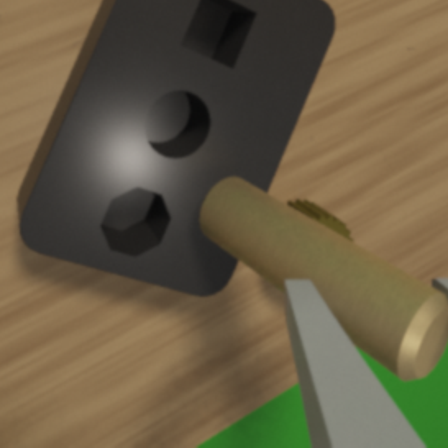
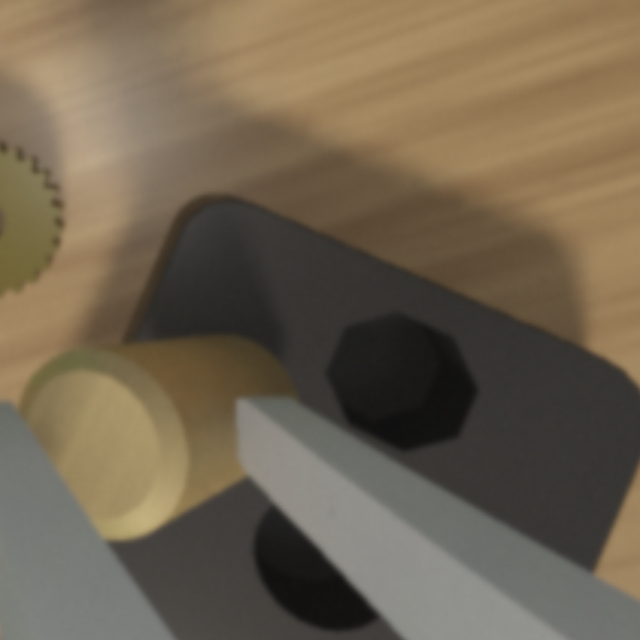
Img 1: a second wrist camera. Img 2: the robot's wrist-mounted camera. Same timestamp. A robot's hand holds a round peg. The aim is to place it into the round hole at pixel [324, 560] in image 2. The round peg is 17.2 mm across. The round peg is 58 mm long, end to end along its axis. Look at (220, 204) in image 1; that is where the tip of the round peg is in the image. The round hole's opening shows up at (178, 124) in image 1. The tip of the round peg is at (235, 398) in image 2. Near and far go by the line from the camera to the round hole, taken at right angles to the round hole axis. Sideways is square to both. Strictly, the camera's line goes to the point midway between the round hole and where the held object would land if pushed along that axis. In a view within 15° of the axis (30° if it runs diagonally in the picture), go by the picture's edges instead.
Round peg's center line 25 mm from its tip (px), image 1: (292, 251)
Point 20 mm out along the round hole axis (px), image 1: (206, 145)
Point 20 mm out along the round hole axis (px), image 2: (359, 628)
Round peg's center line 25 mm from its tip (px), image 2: (186, 413)
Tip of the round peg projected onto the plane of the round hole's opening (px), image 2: (232, 392)
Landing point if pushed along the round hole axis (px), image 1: (215, 199)
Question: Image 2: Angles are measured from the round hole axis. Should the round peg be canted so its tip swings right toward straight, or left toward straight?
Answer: Left
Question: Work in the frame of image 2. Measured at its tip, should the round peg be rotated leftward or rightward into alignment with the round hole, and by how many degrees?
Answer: Leftward, 14°
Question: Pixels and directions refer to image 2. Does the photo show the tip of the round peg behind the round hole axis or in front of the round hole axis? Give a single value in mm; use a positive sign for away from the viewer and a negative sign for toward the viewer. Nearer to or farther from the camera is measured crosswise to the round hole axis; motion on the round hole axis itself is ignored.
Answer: -24
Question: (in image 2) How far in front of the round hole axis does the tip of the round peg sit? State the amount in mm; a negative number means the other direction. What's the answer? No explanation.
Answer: +24
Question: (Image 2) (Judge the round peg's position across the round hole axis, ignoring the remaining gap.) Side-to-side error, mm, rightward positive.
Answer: -1 mm
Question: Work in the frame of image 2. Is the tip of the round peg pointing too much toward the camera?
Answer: No
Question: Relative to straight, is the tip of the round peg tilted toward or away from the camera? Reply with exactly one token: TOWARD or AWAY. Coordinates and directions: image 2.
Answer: AWAY
